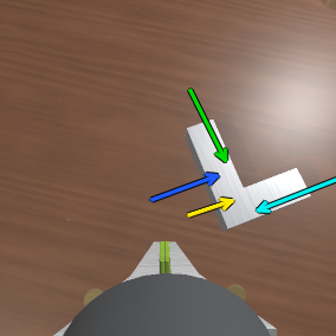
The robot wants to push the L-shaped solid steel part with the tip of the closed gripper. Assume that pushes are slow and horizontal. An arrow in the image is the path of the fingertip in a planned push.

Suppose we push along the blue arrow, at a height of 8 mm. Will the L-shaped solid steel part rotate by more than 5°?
Yes
